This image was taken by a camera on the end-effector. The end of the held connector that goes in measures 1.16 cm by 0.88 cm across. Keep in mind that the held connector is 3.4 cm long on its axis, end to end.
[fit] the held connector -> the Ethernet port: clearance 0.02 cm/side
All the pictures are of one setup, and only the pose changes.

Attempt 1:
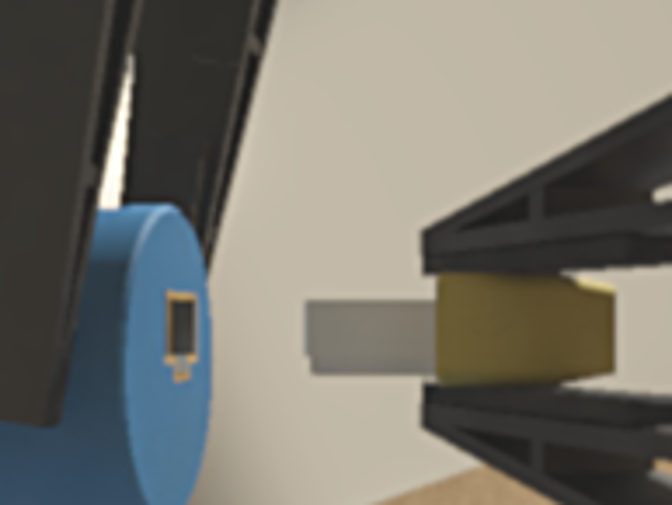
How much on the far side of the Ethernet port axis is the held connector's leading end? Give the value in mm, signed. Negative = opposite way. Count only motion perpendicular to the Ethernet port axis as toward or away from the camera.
0
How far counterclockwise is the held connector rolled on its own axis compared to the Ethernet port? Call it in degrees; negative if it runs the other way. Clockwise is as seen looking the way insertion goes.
0
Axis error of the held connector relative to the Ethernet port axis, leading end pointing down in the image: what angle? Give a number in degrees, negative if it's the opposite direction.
0
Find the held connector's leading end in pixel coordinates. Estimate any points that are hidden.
[312, 328]
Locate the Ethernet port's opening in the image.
[181, 327]
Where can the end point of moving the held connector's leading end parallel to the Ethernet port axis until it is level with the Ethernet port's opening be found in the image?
[181, 327]

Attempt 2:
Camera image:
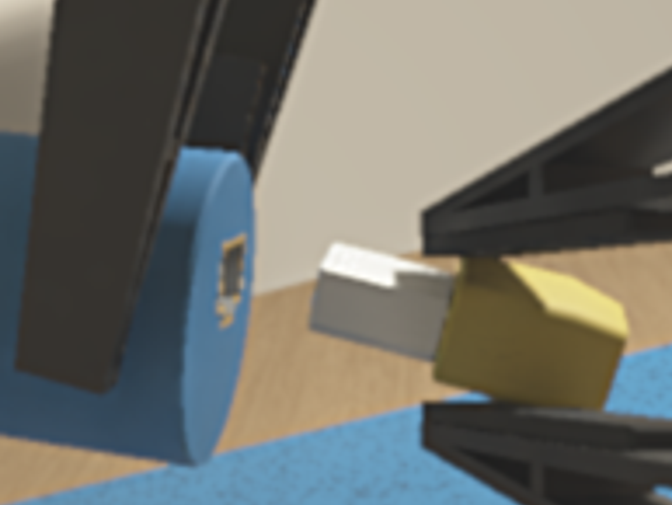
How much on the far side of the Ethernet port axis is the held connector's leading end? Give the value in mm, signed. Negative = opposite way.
-3
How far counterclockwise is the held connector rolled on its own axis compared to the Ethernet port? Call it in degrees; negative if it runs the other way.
8
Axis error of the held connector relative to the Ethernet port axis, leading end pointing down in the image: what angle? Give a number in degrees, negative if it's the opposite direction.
-8
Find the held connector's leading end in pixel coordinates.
[320, 281]
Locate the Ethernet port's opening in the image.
[231, 273]
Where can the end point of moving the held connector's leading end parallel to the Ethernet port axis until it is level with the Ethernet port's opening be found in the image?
[226, 269]

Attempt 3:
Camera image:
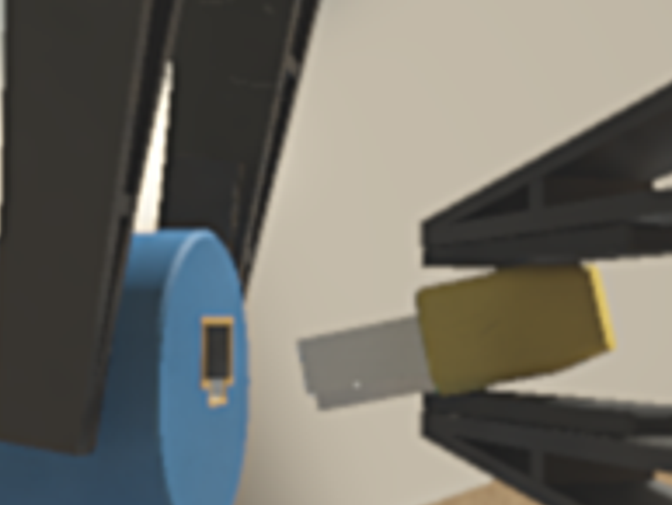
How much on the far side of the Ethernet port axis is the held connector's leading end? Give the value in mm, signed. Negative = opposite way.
0
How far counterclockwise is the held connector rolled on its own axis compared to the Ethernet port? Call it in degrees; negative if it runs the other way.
0
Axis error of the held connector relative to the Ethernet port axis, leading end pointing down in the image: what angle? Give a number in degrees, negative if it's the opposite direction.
12
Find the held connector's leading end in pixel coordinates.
[314, 366]
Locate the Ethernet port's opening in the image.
[217, 351]
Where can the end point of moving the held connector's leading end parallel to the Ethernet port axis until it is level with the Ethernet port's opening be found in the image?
[218, 364]

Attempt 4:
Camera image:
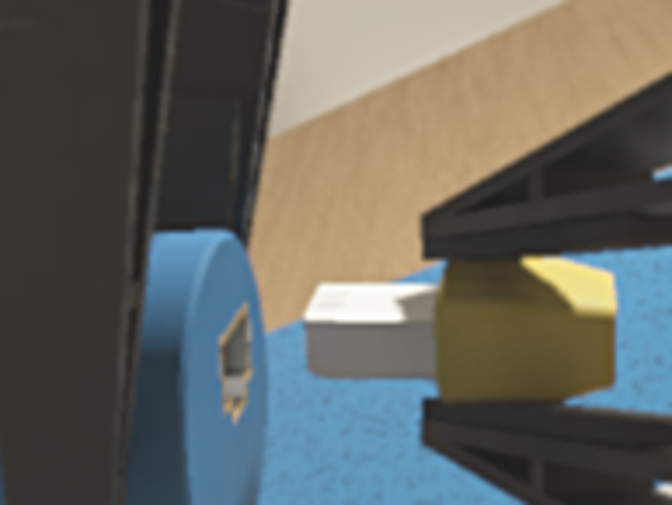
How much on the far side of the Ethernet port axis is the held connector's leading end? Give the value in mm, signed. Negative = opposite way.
12
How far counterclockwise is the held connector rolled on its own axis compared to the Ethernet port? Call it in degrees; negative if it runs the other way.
3
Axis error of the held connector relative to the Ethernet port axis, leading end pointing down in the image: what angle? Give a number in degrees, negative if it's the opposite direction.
0
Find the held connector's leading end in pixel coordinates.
[312, 327]
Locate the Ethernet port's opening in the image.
[235, 357]
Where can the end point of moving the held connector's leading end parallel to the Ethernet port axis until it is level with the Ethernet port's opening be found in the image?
[260, 327]

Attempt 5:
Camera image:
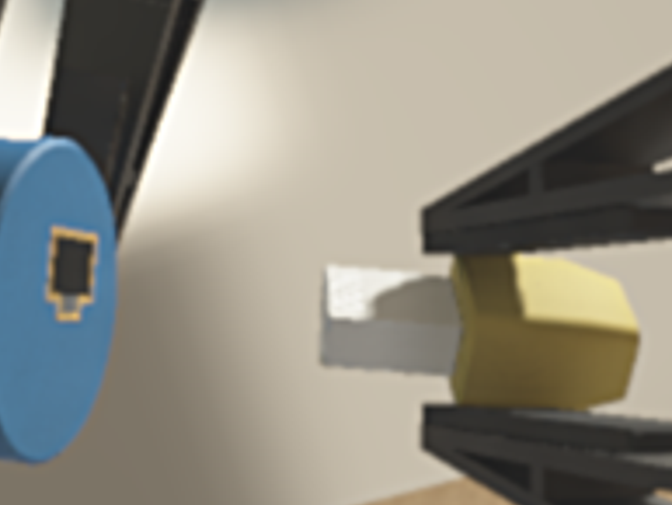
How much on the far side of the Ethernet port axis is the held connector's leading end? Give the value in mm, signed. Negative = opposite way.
6
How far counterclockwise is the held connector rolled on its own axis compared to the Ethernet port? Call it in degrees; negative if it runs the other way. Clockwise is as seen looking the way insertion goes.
30
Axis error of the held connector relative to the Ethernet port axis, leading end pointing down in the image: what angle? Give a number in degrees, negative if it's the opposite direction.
0
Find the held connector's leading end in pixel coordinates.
[323, 314]
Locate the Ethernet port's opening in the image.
[72, 266]
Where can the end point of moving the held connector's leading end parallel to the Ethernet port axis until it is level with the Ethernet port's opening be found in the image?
[88, 294]

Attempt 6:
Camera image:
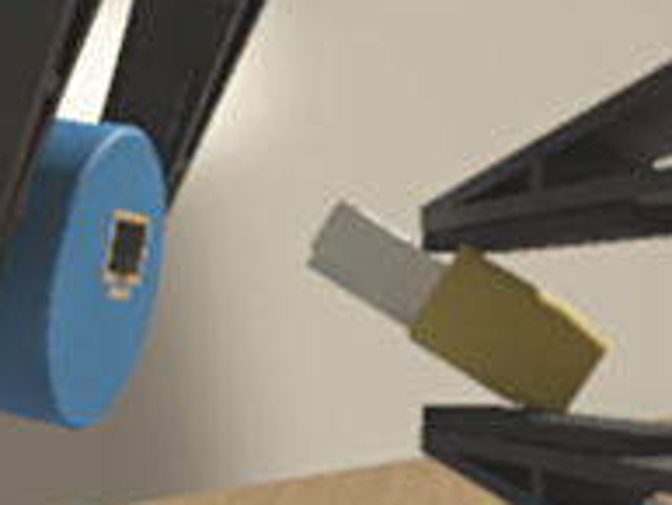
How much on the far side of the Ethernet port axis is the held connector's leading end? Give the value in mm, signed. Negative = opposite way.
-1
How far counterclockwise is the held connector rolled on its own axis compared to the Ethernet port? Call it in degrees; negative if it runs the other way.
0
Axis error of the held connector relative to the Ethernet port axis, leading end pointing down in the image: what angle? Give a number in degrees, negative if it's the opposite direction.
-21
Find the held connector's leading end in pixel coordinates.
[333, 227]
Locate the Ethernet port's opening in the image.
[127, 248]
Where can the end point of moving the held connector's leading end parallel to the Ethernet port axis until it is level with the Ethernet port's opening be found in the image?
[134, 192]

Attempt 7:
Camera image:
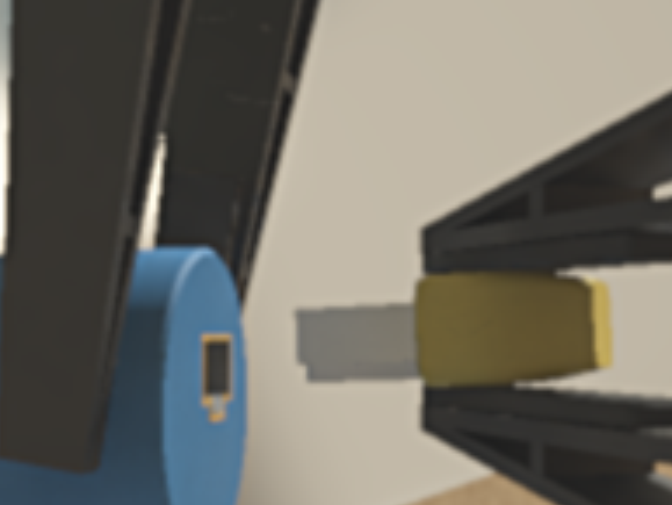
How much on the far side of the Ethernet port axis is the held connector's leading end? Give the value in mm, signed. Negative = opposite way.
0
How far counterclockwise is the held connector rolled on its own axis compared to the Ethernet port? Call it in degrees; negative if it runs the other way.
-1
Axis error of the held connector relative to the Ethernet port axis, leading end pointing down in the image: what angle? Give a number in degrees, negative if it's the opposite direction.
3
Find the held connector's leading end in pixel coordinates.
[311, 337]
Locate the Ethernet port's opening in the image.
[217, 368]
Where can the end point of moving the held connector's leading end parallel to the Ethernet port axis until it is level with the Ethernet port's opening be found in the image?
[216, 336]

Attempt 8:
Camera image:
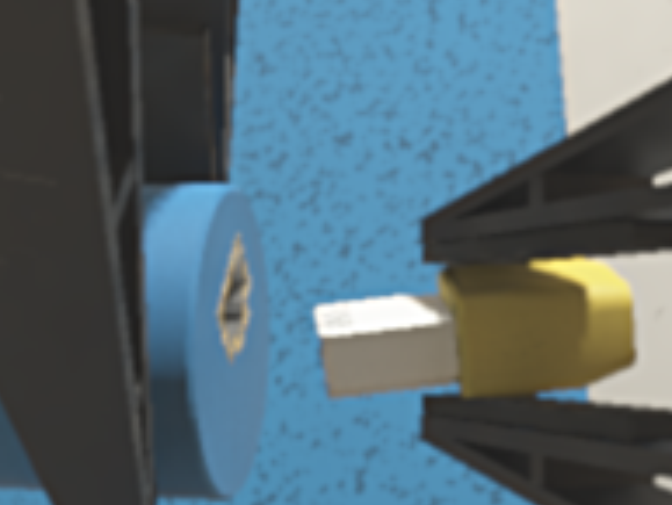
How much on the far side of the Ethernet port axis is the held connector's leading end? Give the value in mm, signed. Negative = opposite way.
-1
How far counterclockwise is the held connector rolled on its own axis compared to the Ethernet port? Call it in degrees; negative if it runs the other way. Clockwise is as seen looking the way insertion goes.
-32
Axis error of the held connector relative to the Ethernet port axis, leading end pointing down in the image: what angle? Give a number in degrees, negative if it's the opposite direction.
8
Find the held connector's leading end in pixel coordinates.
[320, 348]
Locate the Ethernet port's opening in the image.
[234, 298]
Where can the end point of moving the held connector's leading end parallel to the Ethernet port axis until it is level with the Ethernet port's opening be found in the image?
[231, 346]
